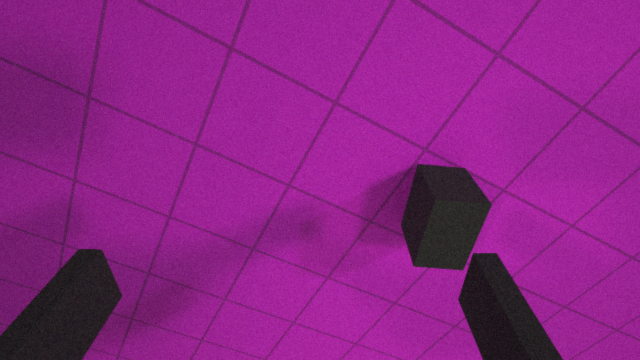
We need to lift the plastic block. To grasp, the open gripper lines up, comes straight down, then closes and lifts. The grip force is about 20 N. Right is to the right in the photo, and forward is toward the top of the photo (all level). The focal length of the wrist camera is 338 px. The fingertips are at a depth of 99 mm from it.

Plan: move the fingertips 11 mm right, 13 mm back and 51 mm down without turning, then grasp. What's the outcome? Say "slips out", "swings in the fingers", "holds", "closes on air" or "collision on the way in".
collision on the way in
